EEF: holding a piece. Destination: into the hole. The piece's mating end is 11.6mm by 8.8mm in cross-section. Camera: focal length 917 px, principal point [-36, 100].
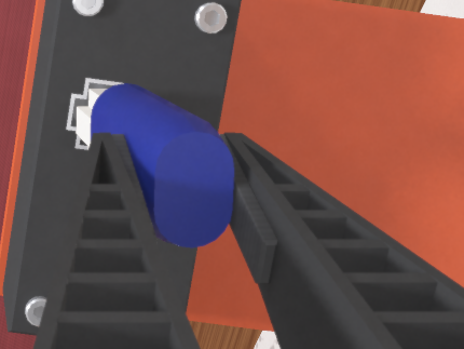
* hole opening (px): [102, 116]
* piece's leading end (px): [105, 119]
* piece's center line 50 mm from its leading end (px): [183, 182]
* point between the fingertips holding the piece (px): [165, 152]
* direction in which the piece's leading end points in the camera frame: [-0.05, -0.14, 0.99]
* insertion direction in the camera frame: [0.00, -0.14, 0.99]
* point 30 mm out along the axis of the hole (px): [131, 145]

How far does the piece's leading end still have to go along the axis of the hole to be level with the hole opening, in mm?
Hard to tell when looking along the axis: probably 0 to 11 mm. A look from the side would settle it.
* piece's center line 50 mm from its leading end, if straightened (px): [164, 179]
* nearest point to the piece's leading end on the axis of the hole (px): [106, 119]
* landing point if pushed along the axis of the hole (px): [102, 116]

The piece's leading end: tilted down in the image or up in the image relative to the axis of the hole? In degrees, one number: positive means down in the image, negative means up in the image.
0

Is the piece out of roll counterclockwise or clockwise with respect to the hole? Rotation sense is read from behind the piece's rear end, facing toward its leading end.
counterclockwise

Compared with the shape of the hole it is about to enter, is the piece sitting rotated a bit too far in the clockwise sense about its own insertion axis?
No

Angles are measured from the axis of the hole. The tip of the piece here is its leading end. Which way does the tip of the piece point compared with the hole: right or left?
Left
